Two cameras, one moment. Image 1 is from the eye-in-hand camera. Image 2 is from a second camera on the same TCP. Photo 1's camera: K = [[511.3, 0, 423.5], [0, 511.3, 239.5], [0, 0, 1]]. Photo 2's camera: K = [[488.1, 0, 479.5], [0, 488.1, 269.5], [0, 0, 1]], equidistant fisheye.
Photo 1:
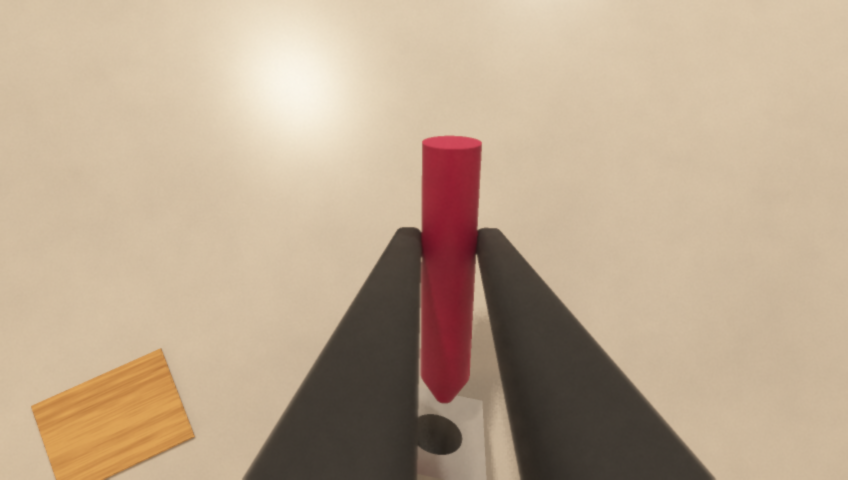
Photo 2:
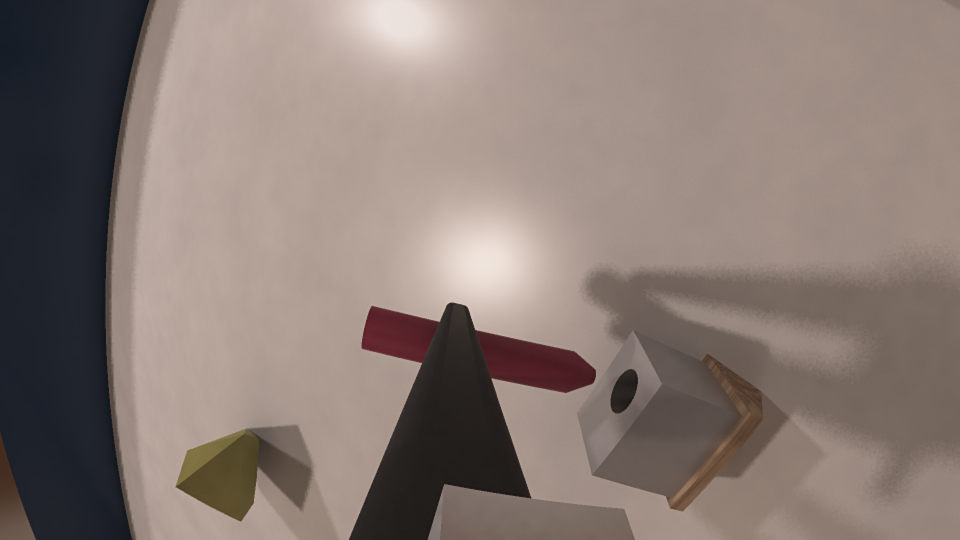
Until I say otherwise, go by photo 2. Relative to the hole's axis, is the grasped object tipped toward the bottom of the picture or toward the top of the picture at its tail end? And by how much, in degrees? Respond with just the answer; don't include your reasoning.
10 degrees down
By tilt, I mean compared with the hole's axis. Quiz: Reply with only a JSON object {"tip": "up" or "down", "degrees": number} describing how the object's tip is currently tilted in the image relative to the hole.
{"tip": "up", "degrees": 10}
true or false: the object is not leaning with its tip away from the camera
true
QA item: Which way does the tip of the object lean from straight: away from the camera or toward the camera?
The tip leans 4° toward the camera.
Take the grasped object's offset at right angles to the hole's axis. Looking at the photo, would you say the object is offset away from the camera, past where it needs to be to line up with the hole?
Yes
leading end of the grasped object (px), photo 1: (444, 397)
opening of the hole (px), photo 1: (436, 433)
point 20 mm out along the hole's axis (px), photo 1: (450, 381)
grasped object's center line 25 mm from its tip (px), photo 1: (446, 326)
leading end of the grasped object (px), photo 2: (593, 376)
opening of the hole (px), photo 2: (623, 391)
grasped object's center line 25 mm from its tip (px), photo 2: (522, 362)
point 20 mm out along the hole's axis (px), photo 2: (574, 371)
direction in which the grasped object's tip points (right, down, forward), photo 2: [0.97, 0.23, 0.08]
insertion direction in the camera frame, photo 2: [0.91, 0.40, 0.14]
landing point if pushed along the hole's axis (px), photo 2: (622, 388)
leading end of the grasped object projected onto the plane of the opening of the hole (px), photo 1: (435, 428)
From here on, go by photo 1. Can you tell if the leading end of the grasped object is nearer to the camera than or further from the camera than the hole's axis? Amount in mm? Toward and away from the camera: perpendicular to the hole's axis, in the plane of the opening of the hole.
2.1 mm further
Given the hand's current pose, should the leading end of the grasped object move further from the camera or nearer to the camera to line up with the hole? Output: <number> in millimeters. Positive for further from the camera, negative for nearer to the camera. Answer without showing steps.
-2.1
